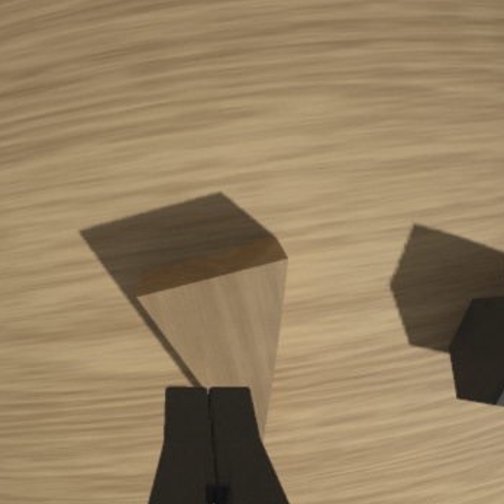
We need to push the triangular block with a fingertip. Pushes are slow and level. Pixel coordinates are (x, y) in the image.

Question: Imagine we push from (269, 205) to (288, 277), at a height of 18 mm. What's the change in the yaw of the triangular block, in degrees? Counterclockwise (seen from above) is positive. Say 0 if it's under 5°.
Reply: -15
